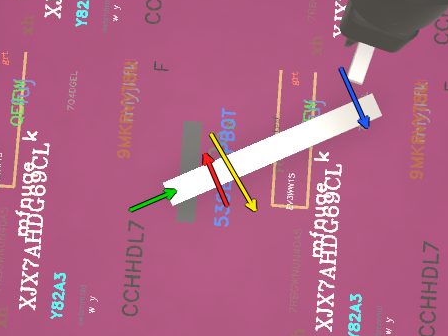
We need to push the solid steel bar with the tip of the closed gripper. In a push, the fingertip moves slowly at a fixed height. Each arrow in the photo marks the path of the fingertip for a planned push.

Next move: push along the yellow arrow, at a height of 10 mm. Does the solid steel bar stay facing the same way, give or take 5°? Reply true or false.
false
